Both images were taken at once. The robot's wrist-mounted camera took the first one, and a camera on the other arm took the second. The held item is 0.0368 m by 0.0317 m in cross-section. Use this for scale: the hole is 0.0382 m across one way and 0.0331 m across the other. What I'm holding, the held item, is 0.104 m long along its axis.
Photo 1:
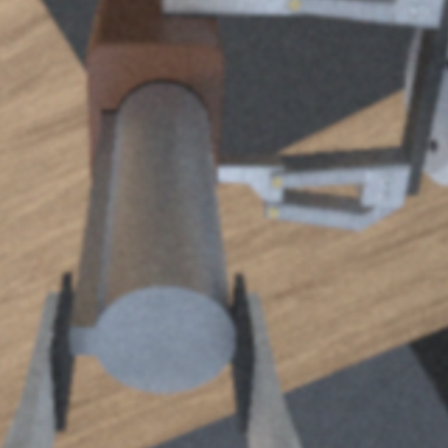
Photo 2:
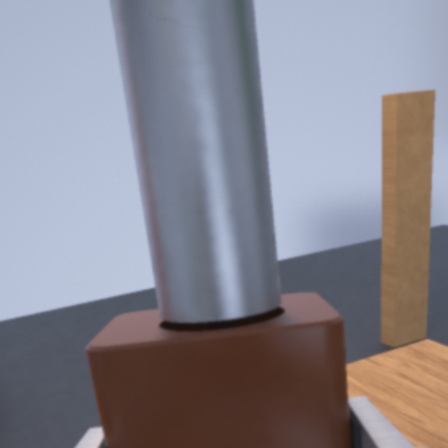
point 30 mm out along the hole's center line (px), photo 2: (206, 196)
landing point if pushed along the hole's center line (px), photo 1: (162, 121)
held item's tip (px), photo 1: (162, 124)
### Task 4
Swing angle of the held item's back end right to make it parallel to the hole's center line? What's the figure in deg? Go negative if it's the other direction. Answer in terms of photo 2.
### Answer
0
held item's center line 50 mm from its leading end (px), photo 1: (163, 205)
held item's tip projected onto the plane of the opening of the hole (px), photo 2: (222, 316)
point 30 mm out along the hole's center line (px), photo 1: (162, 165)
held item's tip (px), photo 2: (221, 308)
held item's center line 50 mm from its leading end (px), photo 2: (194, 96)
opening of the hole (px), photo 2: (222, 316)
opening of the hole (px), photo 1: (162, 121)
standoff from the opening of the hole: 2.1 mm
